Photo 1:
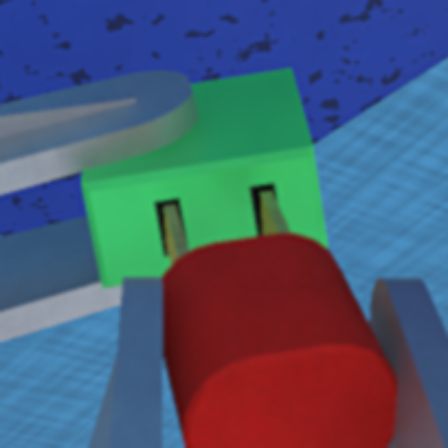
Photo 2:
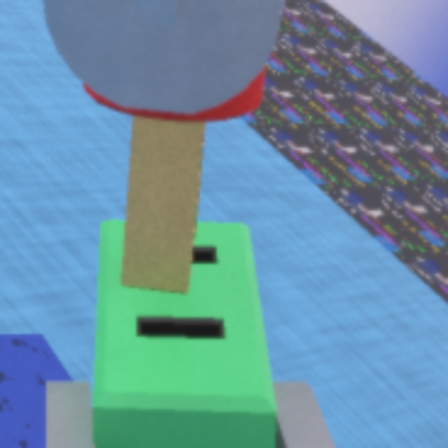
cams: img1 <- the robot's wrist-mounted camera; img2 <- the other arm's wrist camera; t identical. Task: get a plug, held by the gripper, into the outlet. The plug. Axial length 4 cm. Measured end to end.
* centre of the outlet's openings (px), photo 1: (219, 220)
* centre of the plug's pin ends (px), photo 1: (218, 218)
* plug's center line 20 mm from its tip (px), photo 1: (251, 307)
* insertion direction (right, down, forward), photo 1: [-0.02, -0.26, 0.97]
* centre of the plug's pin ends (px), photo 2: (159, 260)
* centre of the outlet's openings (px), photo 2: (178, 289)
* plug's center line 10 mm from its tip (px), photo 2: (167, 164)
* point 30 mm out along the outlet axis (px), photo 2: (188, 5)
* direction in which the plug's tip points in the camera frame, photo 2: [-0.05, 0.97, 0.24]
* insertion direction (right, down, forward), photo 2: [0.01, 0.93, 0.37]
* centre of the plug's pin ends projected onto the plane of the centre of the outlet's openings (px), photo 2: (159, 287)
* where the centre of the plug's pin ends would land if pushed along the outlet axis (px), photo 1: (217, 207)
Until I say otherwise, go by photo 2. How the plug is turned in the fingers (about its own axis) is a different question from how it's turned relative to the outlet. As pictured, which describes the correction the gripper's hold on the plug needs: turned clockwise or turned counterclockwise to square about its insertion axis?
It needs to be turned clockwise.
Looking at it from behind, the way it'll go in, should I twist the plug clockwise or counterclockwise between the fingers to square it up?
clockwise
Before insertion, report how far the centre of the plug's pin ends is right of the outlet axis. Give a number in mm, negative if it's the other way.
-2
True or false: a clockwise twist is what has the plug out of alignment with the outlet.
True
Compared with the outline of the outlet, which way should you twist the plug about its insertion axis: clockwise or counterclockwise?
Twist it counterclockwise.
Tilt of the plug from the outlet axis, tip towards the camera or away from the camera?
towards
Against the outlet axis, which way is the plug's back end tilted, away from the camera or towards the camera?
away
